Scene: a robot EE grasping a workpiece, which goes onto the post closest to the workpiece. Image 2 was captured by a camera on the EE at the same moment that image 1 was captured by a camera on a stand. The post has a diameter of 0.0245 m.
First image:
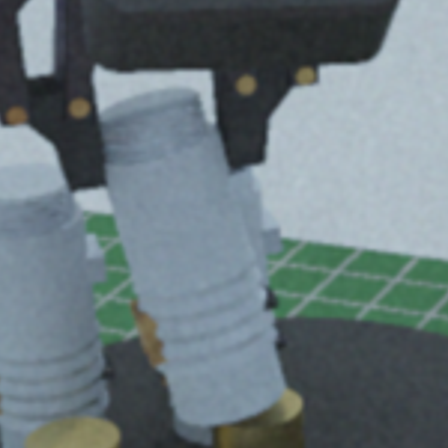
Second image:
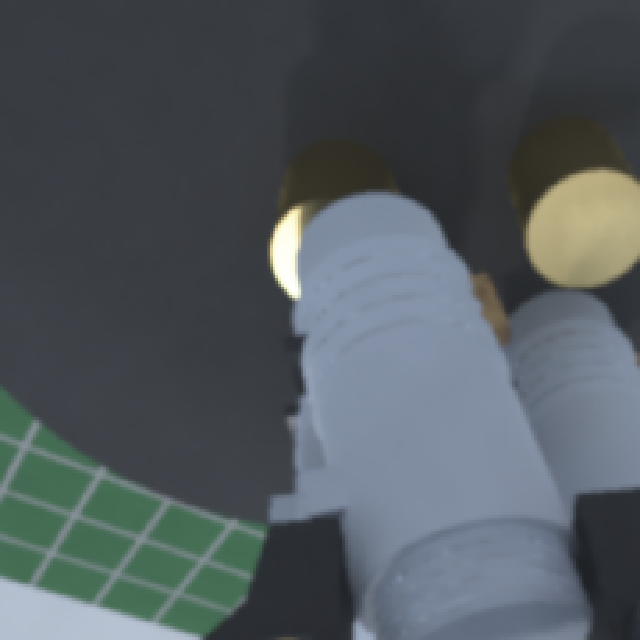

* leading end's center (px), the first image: (231, 400)
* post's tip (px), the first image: (255, 406)
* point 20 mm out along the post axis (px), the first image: (249, 338)
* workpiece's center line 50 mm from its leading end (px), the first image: (181, 225)
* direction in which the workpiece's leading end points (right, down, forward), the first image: [0.23, 0.89, 0.38]
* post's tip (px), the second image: (337, 257)
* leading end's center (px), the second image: (370, 261)
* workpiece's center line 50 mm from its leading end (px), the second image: (431, 459)
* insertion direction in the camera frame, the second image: [-0.08, -0.69, 0.72]
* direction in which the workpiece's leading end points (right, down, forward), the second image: [-0.24, -0.75, 0.62]
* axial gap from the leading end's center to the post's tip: 3.0 mm
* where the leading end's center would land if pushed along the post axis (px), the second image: (370, 254)
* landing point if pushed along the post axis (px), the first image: (232, 410)

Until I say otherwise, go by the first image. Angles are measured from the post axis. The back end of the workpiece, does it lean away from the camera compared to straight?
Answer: Yes

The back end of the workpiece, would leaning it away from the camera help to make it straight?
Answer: No

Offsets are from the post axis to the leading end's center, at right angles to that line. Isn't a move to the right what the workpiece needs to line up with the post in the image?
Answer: Yes

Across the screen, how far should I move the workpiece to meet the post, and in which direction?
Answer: 6.2 mm to the right

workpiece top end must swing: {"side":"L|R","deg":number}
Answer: {"side":"R","deg":10}

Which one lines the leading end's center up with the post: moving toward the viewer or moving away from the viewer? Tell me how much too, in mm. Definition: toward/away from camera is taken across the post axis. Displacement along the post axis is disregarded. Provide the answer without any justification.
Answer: away, 1.4 mm

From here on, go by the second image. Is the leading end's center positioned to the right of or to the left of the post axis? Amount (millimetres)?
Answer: right, 6.2 mm
